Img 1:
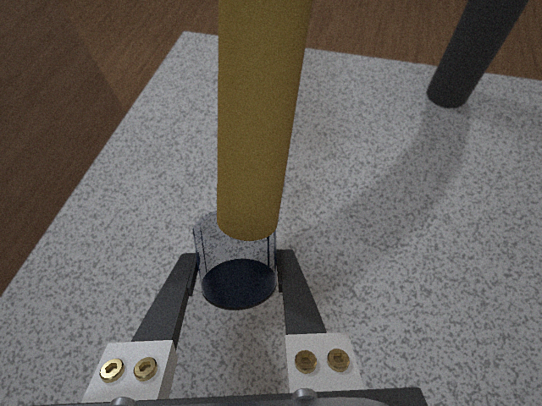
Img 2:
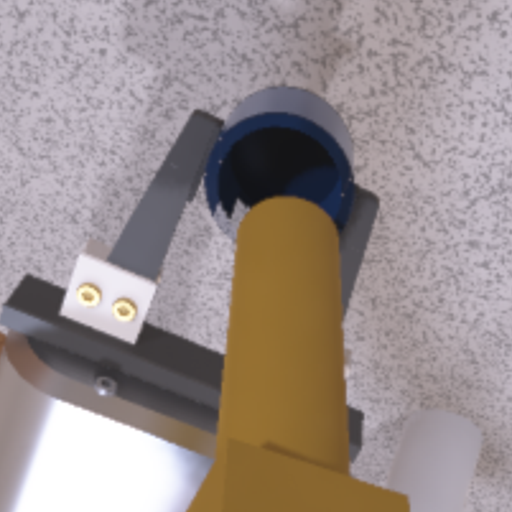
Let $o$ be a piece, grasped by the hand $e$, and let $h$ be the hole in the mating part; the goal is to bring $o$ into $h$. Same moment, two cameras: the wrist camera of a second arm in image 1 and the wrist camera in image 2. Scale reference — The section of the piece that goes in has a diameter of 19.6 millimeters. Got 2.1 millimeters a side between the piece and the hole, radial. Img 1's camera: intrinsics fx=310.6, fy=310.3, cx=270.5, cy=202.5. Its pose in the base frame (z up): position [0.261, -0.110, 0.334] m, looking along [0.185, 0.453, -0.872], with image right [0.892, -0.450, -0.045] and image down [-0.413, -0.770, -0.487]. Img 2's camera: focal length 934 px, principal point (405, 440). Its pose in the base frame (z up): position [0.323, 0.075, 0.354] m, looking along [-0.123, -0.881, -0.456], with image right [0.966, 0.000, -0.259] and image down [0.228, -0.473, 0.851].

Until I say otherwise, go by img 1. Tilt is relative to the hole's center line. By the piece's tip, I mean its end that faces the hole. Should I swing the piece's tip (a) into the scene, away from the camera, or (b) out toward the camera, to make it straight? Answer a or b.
b
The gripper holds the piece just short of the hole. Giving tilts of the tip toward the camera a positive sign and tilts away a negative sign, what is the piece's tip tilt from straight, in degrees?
-11°
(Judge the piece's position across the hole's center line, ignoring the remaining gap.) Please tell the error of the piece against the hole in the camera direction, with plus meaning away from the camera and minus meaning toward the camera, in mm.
-7.1 mm
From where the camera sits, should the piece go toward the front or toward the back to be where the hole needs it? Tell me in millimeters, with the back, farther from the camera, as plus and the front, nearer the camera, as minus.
+7.1 mm
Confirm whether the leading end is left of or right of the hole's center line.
right
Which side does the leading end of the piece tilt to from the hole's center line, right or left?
left
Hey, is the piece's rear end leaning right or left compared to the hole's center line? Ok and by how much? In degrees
right, 6 degrees
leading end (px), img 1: (247, 224)
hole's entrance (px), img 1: (234, 224)
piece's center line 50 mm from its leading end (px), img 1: (260, 60)
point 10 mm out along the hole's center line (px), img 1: (232, 199)
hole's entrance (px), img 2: (279, 190)
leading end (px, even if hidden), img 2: (288, 237)
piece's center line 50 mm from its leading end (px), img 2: (284, 408)
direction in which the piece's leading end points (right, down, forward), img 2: [-0.08, -0.69, 0.72]
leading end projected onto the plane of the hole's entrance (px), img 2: (288, 231)
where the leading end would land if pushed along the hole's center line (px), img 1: (247, 234)
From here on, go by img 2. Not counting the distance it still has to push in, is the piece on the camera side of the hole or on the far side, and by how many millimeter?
On the far side, 7.6 mm.
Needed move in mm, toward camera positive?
7.6 mm
